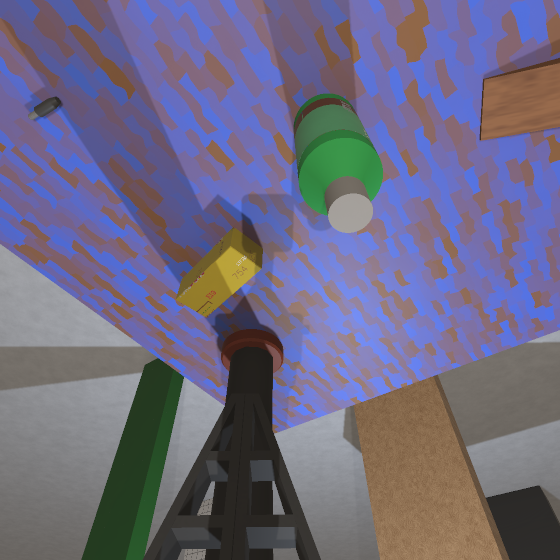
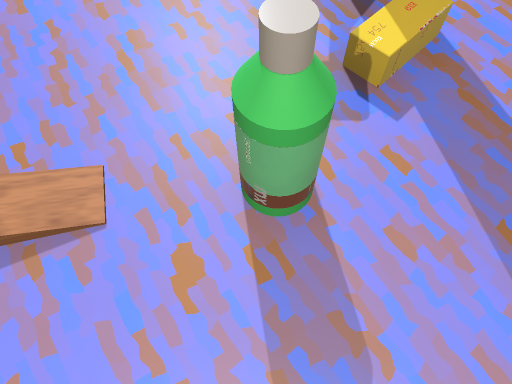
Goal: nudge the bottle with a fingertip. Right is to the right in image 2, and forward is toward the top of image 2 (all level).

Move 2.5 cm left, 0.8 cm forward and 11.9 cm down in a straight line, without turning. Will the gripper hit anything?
No
